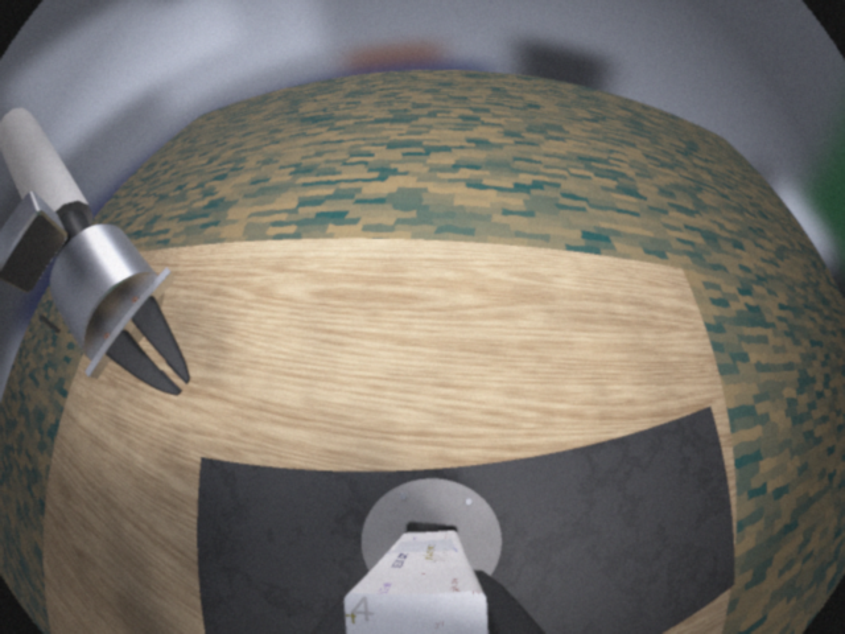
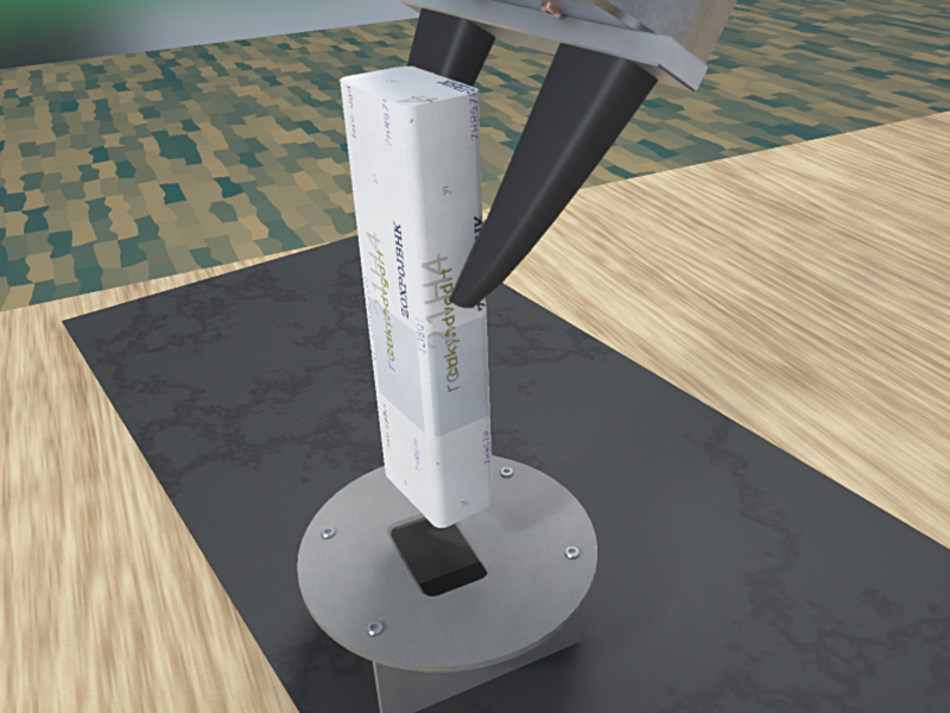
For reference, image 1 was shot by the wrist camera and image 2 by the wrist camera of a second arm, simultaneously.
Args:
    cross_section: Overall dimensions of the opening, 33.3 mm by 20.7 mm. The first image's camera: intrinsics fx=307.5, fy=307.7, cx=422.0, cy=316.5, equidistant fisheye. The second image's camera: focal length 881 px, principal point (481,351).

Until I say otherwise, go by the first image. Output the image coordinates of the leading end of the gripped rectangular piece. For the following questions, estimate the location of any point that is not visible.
(430,547)

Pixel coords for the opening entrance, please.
(430,538)

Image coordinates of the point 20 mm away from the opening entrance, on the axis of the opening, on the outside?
(429,543)

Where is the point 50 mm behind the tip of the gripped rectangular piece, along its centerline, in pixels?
(427,567)

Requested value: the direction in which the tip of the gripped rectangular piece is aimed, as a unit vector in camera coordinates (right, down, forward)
[0.05, 0.53, 0.84]

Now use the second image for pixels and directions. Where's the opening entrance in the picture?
(437,549)

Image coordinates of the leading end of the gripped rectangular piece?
(438,486)

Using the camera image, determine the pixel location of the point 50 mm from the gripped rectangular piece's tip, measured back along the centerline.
(426,340)

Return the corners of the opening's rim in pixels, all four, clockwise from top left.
(387,527), (446,506), (491,572), (427,597)

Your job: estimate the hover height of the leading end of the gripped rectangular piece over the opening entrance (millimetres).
24 mm

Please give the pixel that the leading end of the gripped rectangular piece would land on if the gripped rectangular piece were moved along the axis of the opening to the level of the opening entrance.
(442,546)

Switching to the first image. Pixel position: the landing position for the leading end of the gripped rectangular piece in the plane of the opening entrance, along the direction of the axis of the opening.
(431,541)

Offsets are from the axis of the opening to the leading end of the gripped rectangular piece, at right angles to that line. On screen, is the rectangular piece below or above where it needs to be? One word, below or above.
below

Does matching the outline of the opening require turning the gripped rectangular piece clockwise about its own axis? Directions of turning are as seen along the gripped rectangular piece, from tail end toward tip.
yes

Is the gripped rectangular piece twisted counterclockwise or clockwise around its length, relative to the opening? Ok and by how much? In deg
counterclockwise, 9°
